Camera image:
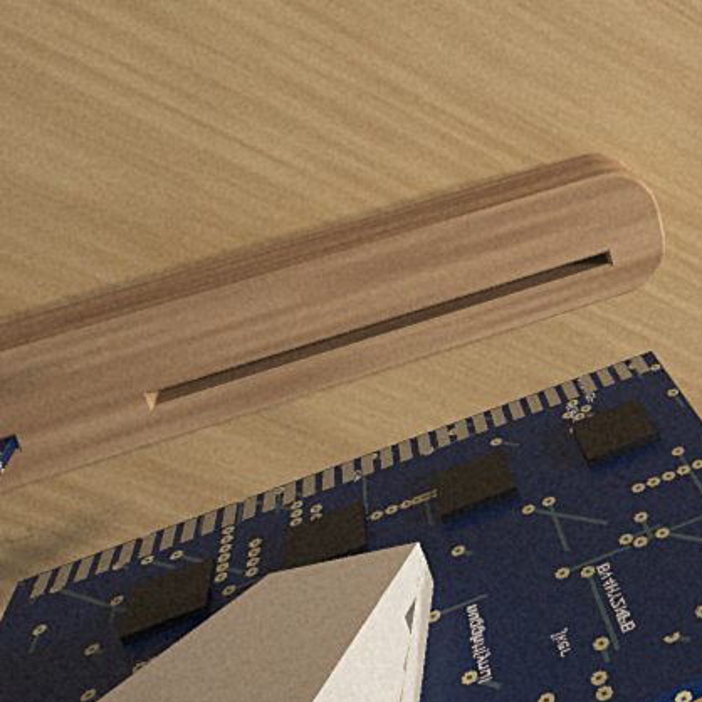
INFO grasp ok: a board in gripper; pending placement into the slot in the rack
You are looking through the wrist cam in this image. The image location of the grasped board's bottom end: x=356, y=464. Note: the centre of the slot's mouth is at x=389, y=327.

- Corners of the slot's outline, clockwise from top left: x=154, y=393, x=601, y=254, x=604, y=266, x=159, y=405
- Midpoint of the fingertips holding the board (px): x=362, y=606
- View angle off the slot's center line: 24°
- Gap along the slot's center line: 40.7 mm
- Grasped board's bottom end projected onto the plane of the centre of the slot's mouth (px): x=353, y=309
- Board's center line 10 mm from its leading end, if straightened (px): x=357, y=521
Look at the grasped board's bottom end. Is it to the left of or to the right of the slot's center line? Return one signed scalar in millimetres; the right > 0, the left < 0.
-4.8
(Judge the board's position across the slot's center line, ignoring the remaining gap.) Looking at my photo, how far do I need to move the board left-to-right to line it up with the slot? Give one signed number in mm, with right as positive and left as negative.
+4.8 mm
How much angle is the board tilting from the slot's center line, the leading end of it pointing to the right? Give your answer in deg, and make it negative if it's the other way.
-1
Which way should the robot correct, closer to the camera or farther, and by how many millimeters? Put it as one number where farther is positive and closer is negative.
+3.2 mm
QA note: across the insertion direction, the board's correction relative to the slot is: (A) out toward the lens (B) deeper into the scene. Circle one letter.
B
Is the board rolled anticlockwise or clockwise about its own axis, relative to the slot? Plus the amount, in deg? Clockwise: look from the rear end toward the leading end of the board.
1° anticlockwise
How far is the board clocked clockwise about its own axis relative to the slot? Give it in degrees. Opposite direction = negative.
-1
